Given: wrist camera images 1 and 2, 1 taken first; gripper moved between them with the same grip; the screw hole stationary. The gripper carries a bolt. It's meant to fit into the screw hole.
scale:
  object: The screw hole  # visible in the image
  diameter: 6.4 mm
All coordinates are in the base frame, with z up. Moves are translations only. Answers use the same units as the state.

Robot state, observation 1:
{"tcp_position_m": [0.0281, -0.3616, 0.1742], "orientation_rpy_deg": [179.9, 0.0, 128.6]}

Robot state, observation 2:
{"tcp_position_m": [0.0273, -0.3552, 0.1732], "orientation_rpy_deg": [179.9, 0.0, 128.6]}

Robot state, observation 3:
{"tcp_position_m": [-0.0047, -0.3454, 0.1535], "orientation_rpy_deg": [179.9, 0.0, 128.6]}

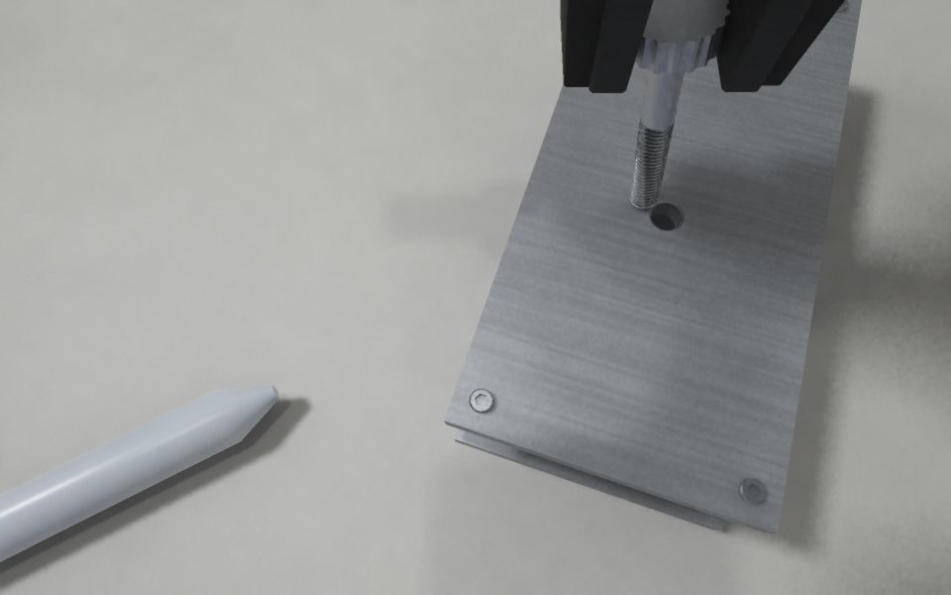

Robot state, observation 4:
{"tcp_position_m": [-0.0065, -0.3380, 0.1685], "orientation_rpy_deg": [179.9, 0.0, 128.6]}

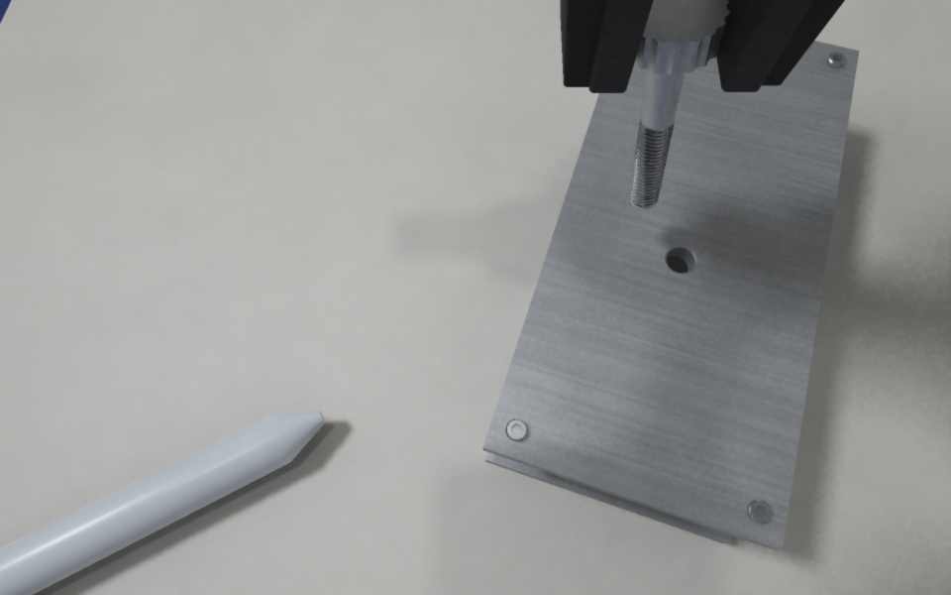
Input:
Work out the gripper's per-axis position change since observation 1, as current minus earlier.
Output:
[-0.0346, 0.0236, -0.0057]
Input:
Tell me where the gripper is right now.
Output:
[-0.0065, -0.3380, 0.1685]
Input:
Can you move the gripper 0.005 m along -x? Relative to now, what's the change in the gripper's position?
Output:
[-0.0050, 0.0000, 0.0000]
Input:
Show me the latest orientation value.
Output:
[179.9, 0.0, 128.6]
